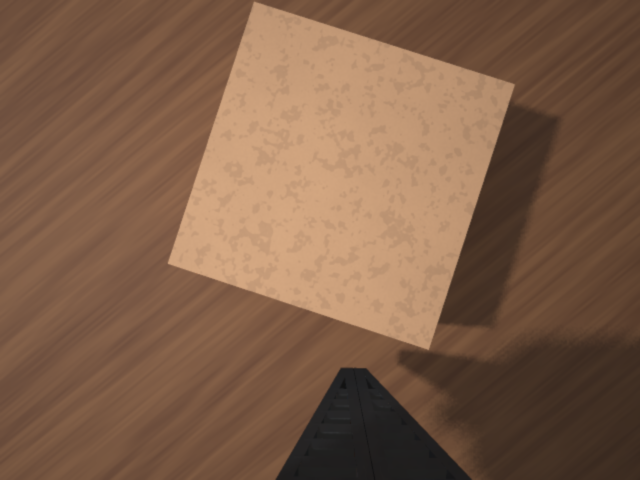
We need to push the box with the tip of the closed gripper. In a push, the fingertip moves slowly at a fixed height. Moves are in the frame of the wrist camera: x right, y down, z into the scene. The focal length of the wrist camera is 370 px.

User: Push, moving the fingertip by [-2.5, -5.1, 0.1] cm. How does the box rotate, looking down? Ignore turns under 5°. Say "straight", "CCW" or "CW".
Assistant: CW

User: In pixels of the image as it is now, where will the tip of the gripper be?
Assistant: [280, 224]

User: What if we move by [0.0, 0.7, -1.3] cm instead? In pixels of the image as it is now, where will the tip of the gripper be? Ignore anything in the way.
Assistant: [357, 416]

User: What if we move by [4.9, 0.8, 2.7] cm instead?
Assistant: [467, 370]
